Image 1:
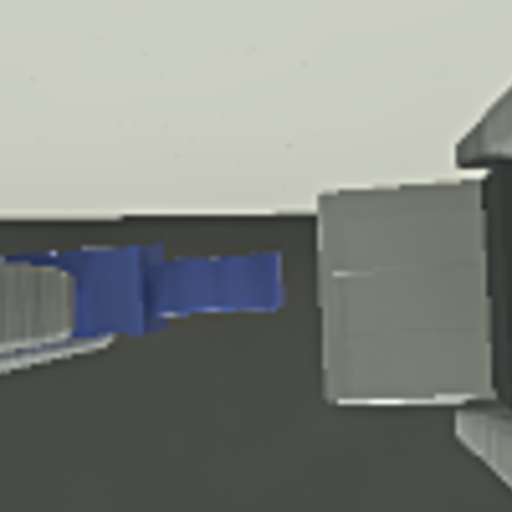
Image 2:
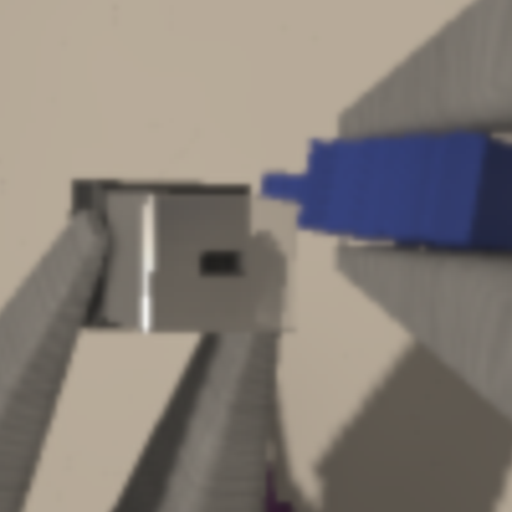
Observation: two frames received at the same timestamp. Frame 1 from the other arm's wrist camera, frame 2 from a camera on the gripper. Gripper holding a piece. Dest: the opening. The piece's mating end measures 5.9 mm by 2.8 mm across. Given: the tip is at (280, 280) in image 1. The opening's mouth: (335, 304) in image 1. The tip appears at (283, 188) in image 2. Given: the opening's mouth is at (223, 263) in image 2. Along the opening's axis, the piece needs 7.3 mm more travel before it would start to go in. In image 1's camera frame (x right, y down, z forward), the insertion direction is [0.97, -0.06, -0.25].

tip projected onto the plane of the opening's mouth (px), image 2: (255, 188)

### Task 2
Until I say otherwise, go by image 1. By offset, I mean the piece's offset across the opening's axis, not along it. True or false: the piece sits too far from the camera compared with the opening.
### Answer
True

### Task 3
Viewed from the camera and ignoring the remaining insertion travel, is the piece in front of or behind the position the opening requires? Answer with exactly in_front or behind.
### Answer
behind
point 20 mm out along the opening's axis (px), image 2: (301, 275)
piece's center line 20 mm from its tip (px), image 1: (103, 291)
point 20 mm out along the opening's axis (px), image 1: (142, 316)

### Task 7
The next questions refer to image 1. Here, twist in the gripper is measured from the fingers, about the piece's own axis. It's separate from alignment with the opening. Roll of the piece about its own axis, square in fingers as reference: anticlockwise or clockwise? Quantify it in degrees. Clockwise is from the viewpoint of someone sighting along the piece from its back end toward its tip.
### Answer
clockwise, 9 degrees
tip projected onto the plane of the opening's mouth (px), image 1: (347, 275)

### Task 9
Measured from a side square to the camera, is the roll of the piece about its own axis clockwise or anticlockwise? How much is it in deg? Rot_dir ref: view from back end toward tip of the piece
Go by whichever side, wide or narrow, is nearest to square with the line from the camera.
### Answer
Hard to tell from this view: probably between 21 degrees clockwise and 22 degrees anticlockwise. I'd look again from closer, or from another side.

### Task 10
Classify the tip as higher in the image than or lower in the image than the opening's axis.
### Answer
higher

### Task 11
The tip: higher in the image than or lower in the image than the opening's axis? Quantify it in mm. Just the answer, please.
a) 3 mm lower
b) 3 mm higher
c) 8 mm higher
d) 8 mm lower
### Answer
b
